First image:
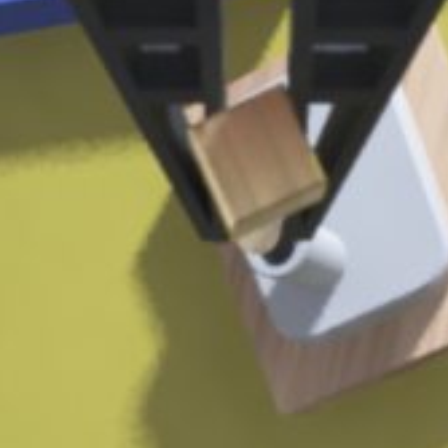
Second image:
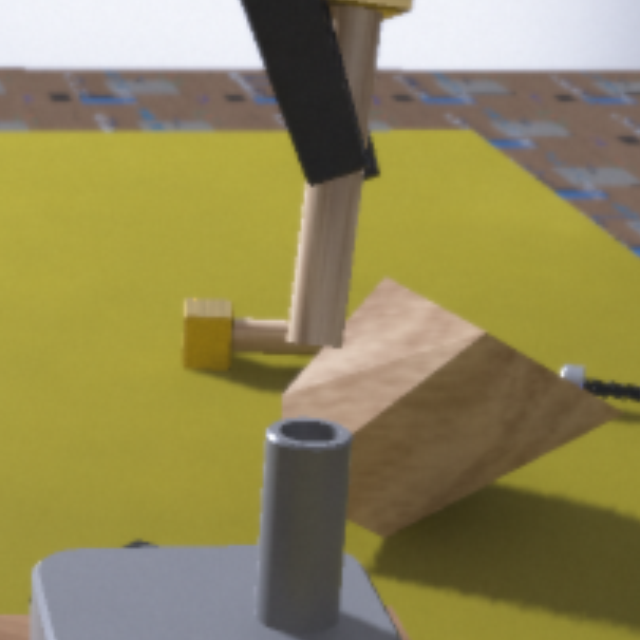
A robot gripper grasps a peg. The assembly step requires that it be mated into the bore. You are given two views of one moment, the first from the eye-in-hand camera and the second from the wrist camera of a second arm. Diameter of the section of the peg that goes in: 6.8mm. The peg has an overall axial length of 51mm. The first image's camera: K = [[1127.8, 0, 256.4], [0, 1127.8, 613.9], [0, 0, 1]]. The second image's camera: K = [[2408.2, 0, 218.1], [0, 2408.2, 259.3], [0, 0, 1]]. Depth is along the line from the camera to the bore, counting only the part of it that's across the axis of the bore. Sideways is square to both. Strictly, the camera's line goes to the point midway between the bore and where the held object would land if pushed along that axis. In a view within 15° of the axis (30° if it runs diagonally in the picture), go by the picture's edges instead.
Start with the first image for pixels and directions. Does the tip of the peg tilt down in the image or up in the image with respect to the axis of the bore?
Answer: Down
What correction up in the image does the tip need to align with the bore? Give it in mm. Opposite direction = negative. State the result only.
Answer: -0.6
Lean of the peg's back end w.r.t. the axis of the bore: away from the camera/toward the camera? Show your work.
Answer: Tip at (256, 230)
50 mm back along its center line: (256, 156)
If it were straight, that would be at (102, 161)
The difference has a component of 131.3 px toward the camera
At about 8.76 px/mm, that's 131.3 / 8.76 = 15.0 mm
Its back end leans asin(15.0 / 50) = 17° that way, so its tip points away from the camera
Answer: Toward
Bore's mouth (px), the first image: (274, 242)
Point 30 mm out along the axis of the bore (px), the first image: (203, 211)
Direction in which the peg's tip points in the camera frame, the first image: [0.00, -0.18, 0.98]
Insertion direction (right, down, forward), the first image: [0.33, -0.17, 0.93]
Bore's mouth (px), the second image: (309, 431)
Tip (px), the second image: (314, 345)
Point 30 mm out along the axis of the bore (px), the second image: (326, 195)
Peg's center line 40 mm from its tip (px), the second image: (354, 19)
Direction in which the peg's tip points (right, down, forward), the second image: [-0.12, 0.99, -0.03]
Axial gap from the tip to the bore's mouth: 10.8 mm
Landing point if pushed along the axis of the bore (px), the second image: (308, 428)
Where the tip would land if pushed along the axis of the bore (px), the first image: (279, 240)
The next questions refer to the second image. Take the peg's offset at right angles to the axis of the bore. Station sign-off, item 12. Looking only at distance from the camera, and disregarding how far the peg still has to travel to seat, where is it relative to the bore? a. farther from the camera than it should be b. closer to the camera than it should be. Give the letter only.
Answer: a
